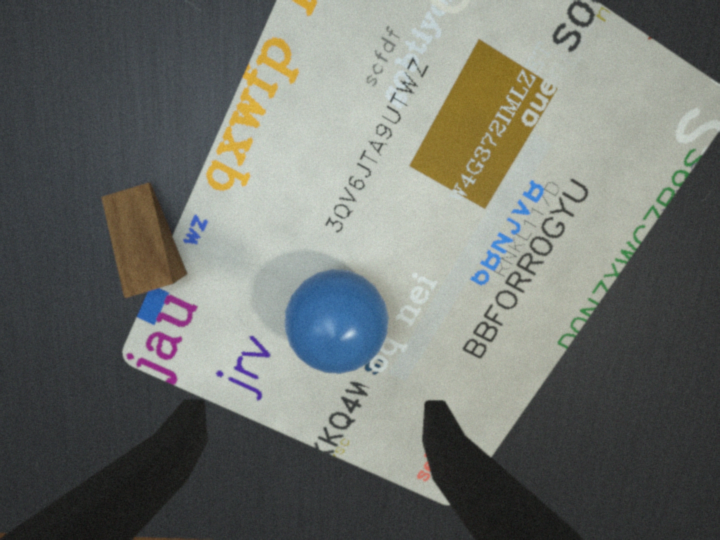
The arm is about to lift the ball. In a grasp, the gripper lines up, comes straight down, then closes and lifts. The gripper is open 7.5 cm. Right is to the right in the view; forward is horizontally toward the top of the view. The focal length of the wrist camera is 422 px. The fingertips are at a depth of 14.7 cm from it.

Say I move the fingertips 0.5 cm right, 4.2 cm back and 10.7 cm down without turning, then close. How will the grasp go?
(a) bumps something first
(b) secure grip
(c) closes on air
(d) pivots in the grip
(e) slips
e

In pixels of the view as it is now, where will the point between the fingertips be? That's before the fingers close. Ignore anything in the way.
(339, 379)

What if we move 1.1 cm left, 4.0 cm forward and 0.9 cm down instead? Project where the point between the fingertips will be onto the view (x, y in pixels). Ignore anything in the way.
(282, 304)

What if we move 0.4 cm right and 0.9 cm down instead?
(327, 407)
